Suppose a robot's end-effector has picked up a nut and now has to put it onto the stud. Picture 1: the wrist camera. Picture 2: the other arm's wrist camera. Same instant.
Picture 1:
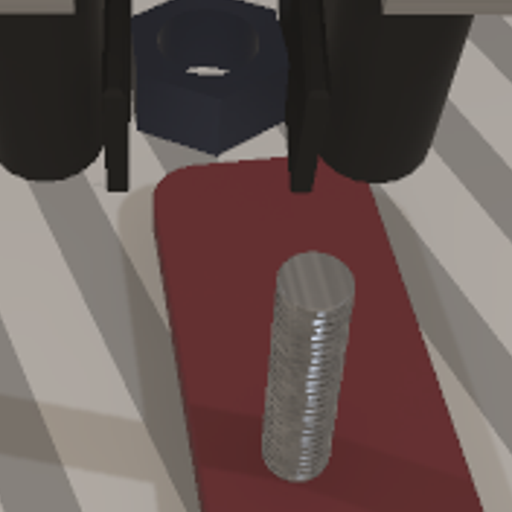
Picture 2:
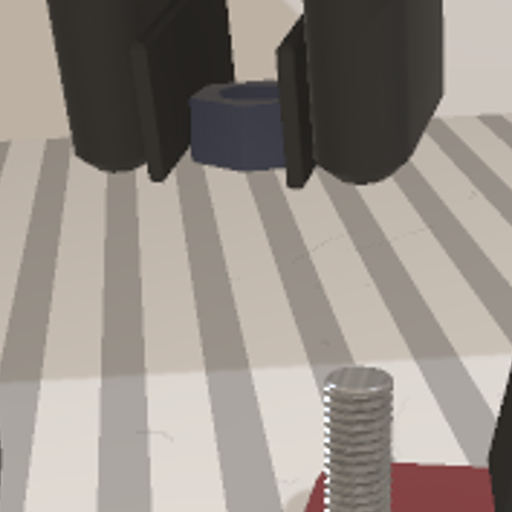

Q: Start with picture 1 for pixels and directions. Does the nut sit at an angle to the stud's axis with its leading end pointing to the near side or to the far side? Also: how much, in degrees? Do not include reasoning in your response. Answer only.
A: 0 degrees
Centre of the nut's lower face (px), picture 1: (205, 99)
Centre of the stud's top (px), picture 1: (316, 279)
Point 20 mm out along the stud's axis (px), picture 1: (333, 136)
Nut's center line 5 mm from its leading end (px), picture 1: (207, 56)
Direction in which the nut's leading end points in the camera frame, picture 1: [-0.01, 0.75, 0.66]
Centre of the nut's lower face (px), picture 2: (257, 157)
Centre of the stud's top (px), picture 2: (358, 377)
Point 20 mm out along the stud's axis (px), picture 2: (360, 200)
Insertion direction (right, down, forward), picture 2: [0.05, 0.89, 0.46]
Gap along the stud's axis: 24.1 mm
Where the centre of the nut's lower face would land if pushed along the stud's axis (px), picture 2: (262, 367)
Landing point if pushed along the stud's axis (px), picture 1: (200, 276)
